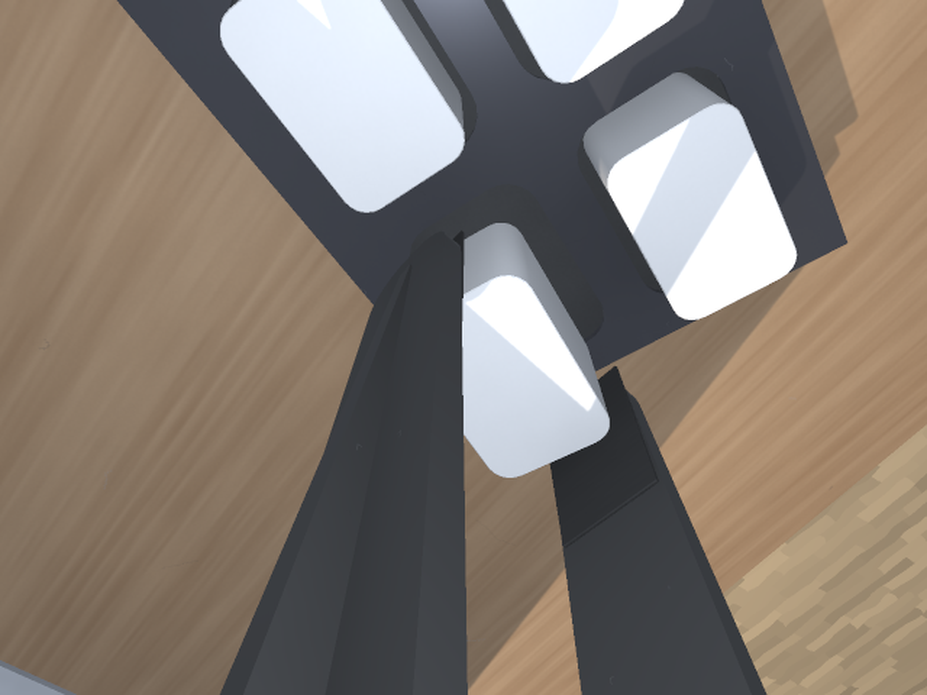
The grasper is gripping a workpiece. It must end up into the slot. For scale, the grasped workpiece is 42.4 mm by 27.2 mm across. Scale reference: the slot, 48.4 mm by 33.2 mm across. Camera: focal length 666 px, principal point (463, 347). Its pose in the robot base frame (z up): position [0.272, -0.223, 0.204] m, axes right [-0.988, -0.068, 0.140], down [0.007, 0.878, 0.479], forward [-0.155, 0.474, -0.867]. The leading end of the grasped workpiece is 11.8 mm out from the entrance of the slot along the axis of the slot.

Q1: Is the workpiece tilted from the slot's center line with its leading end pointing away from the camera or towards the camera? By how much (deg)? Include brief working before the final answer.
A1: If it were straight, the workpiece would be seen about 31° from end-on
It's seen about 28° from end-on
Its tail end leans 31 - 28 = 3° towards the camera, so its leading end points away from the camera
So: Away, 3 deg
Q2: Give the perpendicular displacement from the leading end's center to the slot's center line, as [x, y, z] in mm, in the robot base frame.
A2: [-2.5, -1.8, 0.4]
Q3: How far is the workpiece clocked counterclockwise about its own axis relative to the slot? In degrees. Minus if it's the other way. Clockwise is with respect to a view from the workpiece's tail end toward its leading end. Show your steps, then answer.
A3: Across its leading end, its midline runs from (452, 345) to (555, 291)
Matched to the slot, that would run from (453, 347) to (554, 290)
So it's rolled about 2° clockwise
So: -2
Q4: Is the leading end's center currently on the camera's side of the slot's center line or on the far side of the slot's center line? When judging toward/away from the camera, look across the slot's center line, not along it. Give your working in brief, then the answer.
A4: Leading end at (502, 319), slot at (510, 288)
Gap along the axis ≈ 11.8 mm
Pushed straight in, it lands at (499, 294)
Its miss has a component of 4.3 px away from the camera
Scale that way ≈ 3.59 px/mm
Offset = 4.3 / 3.59 = 1.2 mm
So: Far side
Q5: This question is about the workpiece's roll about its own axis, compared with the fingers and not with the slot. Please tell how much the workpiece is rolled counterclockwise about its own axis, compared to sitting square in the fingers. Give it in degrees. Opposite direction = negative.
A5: -16
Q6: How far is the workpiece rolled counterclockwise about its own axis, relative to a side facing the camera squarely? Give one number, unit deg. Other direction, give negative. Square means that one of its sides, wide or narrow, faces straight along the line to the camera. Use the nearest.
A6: 25
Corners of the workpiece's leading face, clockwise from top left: (402, 274), (509, 213), (596, 361), (496, 409)
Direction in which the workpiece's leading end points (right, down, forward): [0.01, -0.50, 0.87]
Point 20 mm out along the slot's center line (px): (517, 332)
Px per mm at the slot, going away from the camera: 3.6
